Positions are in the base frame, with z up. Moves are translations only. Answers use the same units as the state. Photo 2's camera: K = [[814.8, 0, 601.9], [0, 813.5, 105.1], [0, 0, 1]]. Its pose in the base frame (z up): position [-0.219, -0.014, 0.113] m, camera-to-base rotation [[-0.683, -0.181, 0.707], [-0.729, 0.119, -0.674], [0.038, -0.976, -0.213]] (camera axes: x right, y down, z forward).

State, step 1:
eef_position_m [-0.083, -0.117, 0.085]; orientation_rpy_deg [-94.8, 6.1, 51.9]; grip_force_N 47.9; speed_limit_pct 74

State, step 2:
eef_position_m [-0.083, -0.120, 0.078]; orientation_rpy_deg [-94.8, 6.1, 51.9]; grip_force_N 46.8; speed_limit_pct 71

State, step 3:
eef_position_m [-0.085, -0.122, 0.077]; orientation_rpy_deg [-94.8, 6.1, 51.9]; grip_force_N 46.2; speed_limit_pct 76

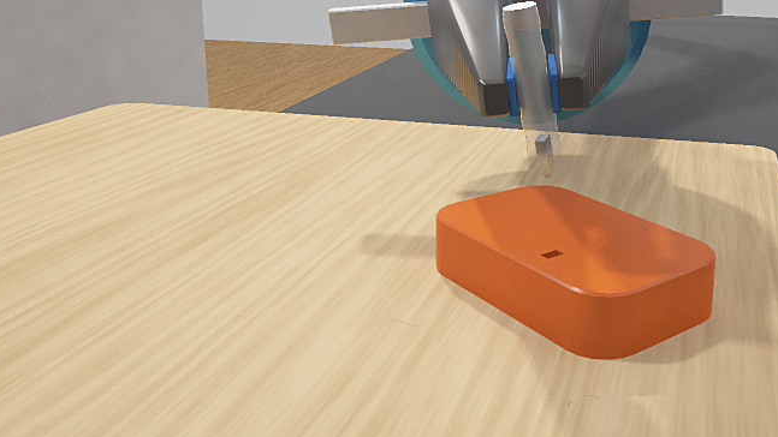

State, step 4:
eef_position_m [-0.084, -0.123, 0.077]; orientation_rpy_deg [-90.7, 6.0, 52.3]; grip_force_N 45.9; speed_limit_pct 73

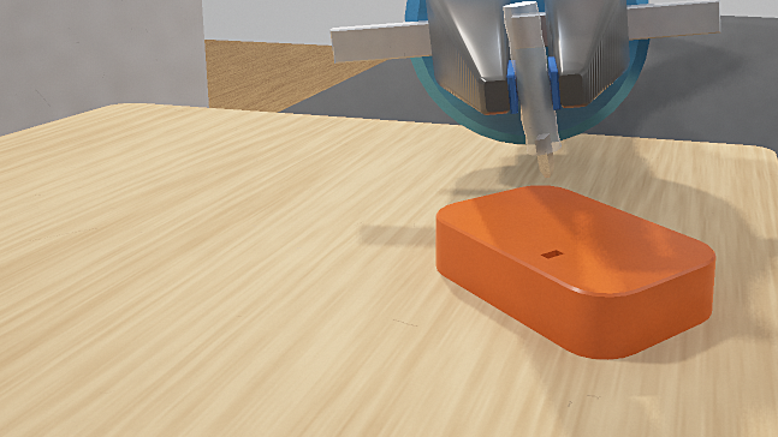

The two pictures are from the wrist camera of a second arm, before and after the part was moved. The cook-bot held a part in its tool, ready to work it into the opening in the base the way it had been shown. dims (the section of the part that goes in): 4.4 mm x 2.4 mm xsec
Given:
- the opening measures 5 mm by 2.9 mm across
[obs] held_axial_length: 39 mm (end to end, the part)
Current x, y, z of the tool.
[-0.084, -0.123, 0.077]
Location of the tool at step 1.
[-0.083, -0.117, 0.085]
